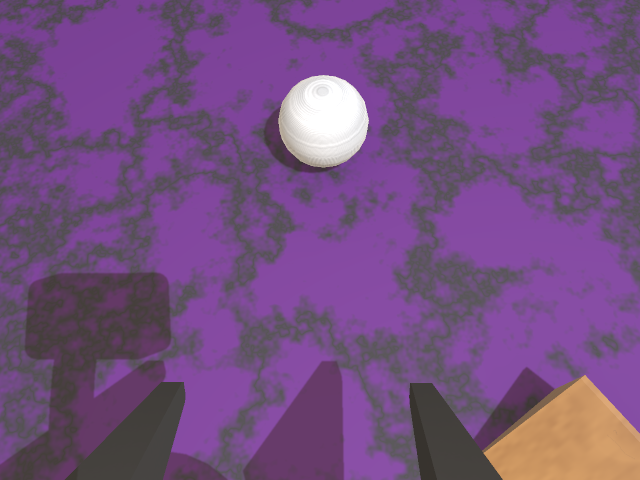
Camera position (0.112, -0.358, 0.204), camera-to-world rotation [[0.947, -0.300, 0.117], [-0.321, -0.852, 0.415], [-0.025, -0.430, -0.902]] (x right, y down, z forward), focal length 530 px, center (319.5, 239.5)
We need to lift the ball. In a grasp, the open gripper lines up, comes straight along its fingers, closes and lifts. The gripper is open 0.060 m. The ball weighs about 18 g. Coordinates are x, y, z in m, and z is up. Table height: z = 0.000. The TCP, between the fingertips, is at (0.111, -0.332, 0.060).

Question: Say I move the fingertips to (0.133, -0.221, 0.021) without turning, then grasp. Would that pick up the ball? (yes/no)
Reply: no

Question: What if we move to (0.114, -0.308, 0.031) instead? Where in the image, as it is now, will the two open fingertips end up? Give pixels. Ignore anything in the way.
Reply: (200, 331) and (378, 331)

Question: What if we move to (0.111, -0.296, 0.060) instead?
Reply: (159, 273) and (362, 272)

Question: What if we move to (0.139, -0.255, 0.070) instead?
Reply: (209, 120) and (399, 118)

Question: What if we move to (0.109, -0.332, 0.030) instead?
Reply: (201, 407) and (390, 408)

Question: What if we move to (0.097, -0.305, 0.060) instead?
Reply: (116, 315) and (326, 315)
